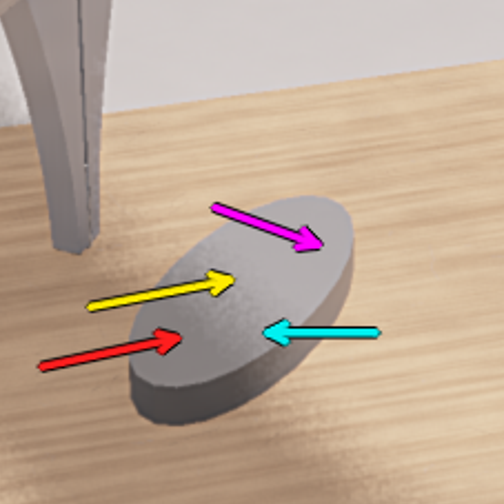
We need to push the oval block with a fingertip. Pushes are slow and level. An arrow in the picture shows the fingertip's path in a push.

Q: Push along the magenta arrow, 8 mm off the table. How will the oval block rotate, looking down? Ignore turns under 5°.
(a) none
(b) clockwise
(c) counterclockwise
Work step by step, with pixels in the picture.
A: The push goes from [215, 207] to [317, 244].
In the picture, it goes mostly right.
The center of mass is at [245, 303].
The push's line passes above the center of mass.
Pushing right, above the center of mass, turns it clockwise.
Answer: b
